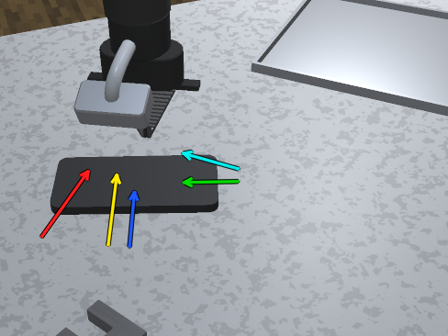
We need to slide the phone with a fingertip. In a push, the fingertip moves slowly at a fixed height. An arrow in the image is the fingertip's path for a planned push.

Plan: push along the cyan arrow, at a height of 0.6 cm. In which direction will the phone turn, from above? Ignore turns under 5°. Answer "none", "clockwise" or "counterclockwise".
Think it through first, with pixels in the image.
The push goes from [238, 168] to [183, 153].
In the image, it goes mostly left.
The center of mass is at [135, 183].
The push's line passes above the center of mass.
Pushing left, above the center of mass, turns it counterclockwise.
Answer: counterclockwise
